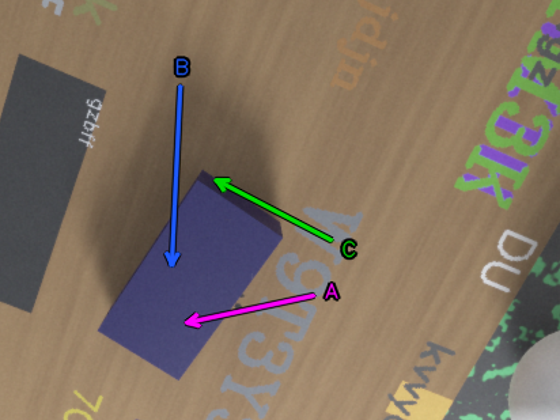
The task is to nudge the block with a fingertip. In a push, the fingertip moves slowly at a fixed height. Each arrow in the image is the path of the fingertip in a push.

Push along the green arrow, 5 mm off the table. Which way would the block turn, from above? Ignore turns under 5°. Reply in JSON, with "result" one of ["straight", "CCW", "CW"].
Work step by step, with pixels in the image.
The push goes from (331, 240) to (216, 180).
In the image, it goes mostly left.
The center of mass is at (190, 275). Projected to the push's height, it's at (192, 269).
The push's line passes above the center of mass.
Pushing left, above the center of mass, turns it counterclockwise.
Answer: {"result": "CCW"}
